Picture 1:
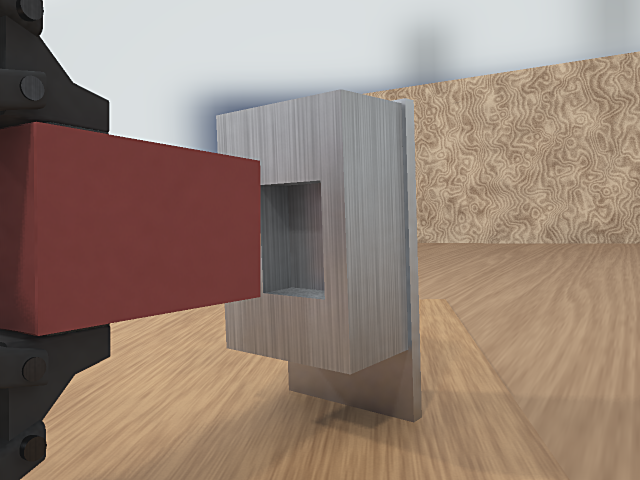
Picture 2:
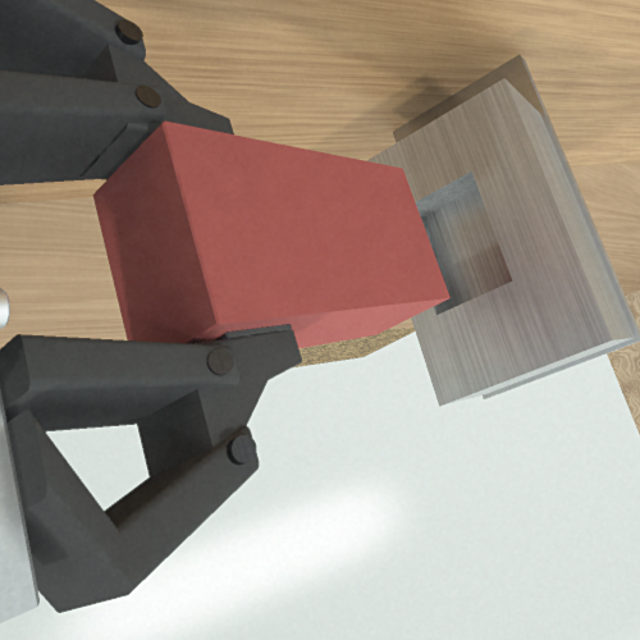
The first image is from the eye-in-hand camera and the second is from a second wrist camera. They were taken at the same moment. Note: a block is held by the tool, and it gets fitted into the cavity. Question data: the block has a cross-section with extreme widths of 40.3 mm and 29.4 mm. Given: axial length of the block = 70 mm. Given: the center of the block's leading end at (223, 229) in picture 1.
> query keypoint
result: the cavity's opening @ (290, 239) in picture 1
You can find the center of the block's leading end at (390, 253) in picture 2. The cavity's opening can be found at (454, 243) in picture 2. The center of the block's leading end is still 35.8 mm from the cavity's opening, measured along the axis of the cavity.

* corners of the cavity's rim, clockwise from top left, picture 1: (258, 185), (320, 180), (324, 299), (263, 293)
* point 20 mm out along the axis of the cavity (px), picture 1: (250, 243)
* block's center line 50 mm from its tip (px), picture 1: (80, 229)
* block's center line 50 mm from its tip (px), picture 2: (240, 252)
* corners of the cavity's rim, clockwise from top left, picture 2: (401, 209), (471, 171), (512, 280), (436, 315)
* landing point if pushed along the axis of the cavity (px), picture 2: (447, 264)
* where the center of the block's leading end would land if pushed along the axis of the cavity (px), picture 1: (299, 223)
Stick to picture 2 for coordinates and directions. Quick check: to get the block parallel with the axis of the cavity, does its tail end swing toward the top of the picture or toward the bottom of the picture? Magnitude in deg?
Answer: up, 7.5 degrees
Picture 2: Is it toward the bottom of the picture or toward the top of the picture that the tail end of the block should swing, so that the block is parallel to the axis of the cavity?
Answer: up
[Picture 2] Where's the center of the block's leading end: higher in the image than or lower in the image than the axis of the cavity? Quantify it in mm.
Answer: lower, 7.7 mm
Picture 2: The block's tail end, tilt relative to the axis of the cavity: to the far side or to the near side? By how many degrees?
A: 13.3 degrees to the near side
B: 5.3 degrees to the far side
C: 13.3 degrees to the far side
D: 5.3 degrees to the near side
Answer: B
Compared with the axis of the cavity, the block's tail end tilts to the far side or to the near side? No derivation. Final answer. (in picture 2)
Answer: far side
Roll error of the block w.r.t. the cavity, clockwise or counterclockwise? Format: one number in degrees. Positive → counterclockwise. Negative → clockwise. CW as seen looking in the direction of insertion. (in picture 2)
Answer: -0.3
